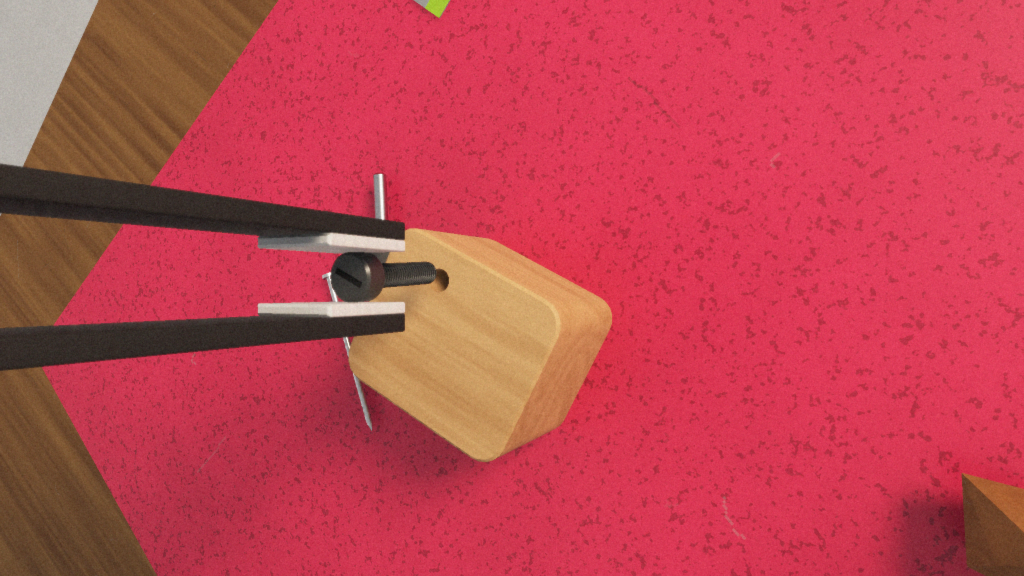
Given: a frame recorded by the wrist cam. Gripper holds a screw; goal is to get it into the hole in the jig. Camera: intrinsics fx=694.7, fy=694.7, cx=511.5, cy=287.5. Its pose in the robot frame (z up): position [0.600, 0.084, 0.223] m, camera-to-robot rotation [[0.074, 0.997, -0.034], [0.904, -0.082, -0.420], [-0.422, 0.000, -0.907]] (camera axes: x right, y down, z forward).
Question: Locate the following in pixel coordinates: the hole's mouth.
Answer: (438,280)
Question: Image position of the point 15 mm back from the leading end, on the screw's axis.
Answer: (386,275)
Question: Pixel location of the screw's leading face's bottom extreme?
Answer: (427,283)
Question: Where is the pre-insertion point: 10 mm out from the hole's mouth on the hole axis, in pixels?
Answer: (415,280)
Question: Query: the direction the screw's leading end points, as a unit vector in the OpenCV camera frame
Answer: [0.44, -0.05, 0.90]
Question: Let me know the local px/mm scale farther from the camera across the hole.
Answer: 3.7
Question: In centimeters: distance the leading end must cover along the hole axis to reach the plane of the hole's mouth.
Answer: 0.88 cm
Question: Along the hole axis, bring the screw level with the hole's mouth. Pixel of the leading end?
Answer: (447,273)
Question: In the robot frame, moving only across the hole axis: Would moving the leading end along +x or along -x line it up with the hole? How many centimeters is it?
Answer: 0.14 cm +x
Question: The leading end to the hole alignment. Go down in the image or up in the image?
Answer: down
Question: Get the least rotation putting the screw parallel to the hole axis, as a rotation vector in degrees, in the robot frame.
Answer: [-1, -3, 0]
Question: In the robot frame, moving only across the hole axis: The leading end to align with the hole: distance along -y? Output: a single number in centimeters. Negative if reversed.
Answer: 0.25
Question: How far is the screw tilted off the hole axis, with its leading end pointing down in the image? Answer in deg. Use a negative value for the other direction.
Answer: -3
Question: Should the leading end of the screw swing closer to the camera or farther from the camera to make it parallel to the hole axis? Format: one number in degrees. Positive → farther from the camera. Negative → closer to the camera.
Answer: 1
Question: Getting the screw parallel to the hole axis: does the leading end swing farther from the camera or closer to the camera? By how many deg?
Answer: 1° farther
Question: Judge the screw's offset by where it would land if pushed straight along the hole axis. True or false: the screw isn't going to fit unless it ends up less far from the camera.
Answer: False
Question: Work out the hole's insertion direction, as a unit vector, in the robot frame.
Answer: [0.00, 0.00, -1.00]
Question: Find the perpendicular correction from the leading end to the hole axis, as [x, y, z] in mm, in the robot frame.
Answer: [1.4, -2.5, 0.0]
